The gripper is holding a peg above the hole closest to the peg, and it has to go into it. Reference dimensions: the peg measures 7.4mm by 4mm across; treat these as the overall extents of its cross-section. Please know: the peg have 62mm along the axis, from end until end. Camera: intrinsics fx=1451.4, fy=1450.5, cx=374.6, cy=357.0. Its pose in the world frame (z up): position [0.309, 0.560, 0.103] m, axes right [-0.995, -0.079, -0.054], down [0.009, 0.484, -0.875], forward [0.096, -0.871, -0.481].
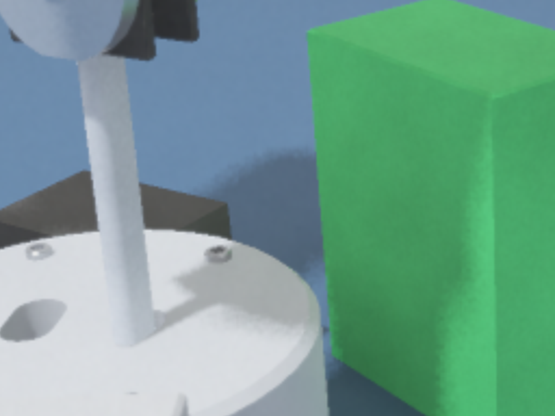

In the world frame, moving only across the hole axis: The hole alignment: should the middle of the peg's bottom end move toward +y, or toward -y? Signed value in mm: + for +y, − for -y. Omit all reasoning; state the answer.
-4.2

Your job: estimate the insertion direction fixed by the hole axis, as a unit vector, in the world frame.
[0.00, 0.00, -1.00]

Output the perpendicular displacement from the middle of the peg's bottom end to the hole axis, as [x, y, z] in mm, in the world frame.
[-0.9, -4.2, 0.0]

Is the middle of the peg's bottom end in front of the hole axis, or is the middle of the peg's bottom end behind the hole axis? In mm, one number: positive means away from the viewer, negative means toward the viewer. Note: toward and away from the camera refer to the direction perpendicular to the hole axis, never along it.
-3.8

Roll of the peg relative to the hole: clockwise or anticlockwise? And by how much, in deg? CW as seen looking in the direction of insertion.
clockwise, 21.4 degrees

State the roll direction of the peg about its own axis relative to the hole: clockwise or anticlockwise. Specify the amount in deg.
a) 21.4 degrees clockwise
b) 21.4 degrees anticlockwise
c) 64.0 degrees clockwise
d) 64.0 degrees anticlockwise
a
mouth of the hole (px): (147, 322)
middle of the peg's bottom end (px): (134, 334)
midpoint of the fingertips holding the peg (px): (105, 41)
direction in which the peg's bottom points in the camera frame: [0.03, 0.88, 0.47]
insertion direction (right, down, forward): [0.05, 0.87, 0.48]
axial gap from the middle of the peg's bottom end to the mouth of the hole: 0.2 mm
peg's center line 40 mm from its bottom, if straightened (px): (94, 70)
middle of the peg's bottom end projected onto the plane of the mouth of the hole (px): (135, 335)
